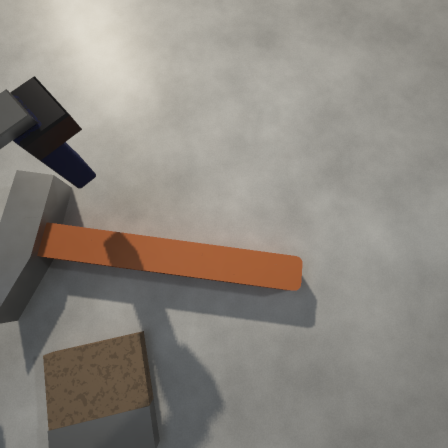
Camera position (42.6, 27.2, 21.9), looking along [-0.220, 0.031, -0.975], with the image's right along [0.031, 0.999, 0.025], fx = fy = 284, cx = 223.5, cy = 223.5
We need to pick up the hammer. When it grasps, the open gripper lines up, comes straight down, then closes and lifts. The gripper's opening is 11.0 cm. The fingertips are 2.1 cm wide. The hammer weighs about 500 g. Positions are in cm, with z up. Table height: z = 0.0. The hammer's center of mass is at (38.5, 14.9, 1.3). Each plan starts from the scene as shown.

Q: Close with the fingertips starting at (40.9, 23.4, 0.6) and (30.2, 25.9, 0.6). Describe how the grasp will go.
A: A finger hits the hammer on the way in.

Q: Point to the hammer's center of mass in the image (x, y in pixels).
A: (45, 235)

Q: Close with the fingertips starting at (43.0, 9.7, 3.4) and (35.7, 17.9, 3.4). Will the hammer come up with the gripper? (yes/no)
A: no

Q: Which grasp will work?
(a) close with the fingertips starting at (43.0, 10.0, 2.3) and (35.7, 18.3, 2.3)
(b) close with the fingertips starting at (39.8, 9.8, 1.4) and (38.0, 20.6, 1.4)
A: (a)

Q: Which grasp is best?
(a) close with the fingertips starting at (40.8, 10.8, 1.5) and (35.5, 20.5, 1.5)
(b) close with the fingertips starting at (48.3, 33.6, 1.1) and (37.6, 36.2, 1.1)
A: (a)
